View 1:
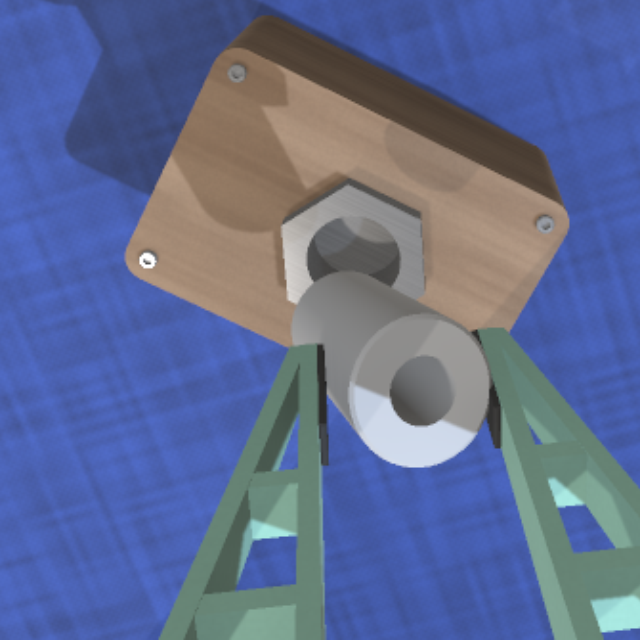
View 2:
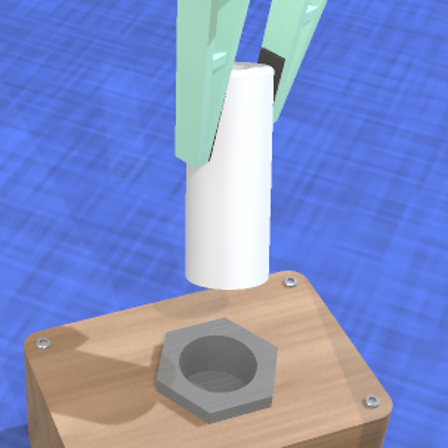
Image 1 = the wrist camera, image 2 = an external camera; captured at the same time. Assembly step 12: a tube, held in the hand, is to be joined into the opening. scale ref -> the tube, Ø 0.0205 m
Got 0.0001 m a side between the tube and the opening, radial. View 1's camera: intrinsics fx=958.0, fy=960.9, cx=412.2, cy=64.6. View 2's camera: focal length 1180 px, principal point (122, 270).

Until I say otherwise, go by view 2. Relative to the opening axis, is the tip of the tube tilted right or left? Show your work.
Tip at (227, 276)
30 mm back along its center line: (228, 157)
If it were straight, that would be at (237, 181)
The difference has a component of 10.9 px left
At about 4.26 px/mm, that's 10.9 / 4.26 = 2.6 mm
Its tail end leans asin(2.6 / 30) = 5° that way, so its tip points right
Answer: right
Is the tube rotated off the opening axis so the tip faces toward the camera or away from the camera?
toward
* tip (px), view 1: (345, 326)
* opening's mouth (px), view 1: (353, 260)
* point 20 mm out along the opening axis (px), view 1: (345, 303)
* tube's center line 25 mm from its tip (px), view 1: (377, 352)
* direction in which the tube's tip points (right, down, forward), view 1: [-0.27, 0.09, 0.96]
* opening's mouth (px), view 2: (218, 363)
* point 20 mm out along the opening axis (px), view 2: (223, 309)
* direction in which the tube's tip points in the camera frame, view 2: [0.01, 0.95, 0.31]
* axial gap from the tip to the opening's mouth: 30.6 mm
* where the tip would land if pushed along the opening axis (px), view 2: (218, 360)
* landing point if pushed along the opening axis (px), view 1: (357, 257)
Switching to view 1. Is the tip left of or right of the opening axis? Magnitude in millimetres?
right, 0.7 mm
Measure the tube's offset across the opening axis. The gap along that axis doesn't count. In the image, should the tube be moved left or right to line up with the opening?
Left
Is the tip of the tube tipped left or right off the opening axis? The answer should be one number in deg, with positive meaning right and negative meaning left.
-13
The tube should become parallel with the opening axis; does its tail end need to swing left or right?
left
